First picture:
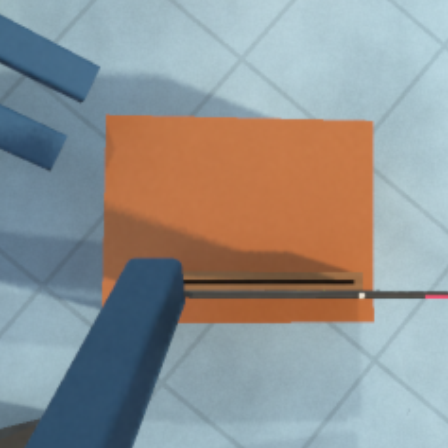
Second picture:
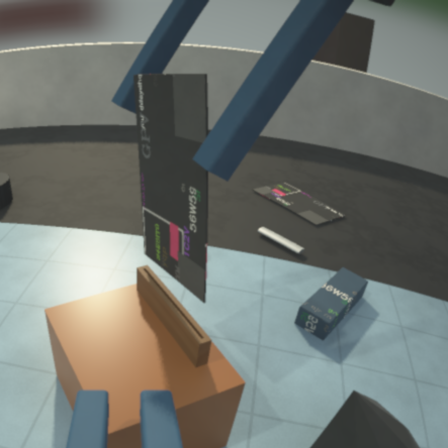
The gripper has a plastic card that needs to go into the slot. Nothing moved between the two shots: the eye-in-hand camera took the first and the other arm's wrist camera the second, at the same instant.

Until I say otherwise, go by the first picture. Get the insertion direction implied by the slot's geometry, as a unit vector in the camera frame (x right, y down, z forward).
[-0.10, 0.07, 0.99]
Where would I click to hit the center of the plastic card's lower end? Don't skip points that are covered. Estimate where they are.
(277, 292)
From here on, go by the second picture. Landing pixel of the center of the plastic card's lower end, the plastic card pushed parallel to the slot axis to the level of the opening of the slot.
(170, 291)
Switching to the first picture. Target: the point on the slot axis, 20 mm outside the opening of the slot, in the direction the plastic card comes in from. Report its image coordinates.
(256, 281)
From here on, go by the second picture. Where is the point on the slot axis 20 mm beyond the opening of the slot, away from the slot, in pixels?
(173, 261)
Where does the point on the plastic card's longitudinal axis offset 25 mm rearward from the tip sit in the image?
(170, 222)
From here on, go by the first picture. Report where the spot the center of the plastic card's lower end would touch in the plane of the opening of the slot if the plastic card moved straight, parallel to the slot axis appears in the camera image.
(277, 292)
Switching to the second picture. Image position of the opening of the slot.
(170, 299)
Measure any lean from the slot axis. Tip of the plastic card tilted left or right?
Right
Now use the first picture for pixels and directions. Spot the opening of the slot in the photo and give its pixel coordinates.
(257, 282)
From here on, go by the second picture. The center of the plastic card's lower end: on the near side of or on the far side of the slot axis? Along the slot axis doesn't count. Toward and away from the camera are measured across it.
Far side
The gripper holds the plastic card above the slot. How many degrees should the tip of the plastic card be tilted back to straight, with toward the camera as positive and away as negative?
-8°
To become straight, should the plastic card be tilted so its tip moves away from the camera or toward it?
It should be tilted so its tip moves away from the camera.
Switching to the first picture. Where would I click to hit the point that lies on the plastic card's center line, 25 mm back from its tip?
(294, 292)
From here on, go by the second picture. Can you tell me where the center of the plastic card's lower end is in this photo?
(171, 275)
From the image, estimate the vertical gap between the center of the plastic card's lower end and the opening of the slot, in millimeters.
8.7
